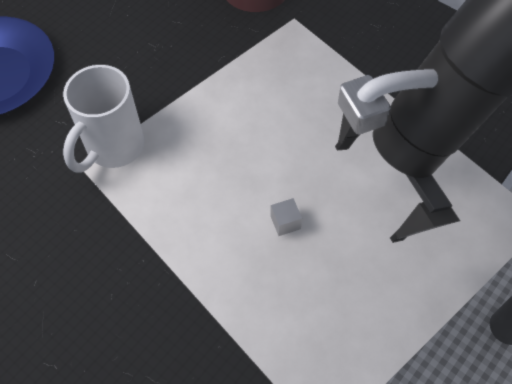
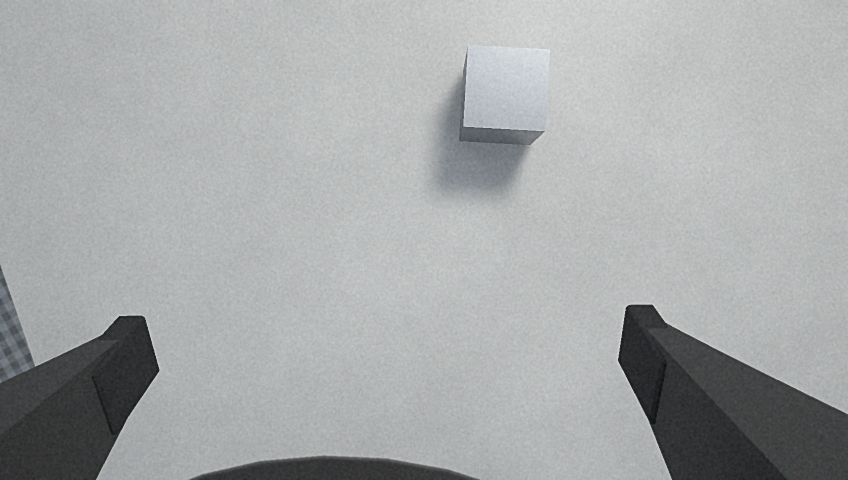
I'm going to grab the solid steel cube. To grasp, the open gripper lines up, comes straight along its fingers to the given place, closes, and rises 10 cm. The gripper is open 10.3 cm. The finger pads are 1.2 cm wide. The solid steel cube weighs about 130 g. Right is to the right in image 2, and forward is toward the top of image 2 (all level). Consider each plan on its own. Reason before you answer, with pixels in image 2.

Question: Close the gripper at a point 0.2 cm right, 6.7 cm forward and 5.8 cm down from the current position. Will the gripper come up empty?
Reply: Open fingertips: [247, 103] and [565, 93]
Their height above the table: 1.7 cm
Way in: clear.
The fingers overlap it by 1.2 cm from their tips.
Width at the pads: 2.4 cm
Once gripped, the pads press on it head-on.
Weight: about 130 g
Center of mass: [501, 98]
The pads can hold that.
Answer: No

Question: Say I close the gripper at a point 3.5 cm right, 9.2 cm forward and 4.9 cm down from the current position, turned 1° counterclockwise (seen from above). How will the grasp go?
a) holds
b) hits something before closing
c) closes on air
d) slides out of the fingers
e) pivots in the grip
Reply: Open fingertips: [346, 18] and [681, 1]
Their height above the table: 2.6 cm
Way in: clear.
Between the pads: nothing. They close 0.3 cm to the side of it.
Answer: c

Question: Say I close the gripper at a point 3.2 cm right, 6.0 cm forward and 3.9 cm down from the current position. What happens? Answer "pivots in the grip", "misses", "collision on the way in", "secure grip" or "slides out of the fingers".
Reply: Open fingertips: [330, 114] and [686, 102]
Their height above the table: 3.5 cm
Way in: clear.
Between the pads: nothing. They close 0.8 cm short of it.
Answer: misses
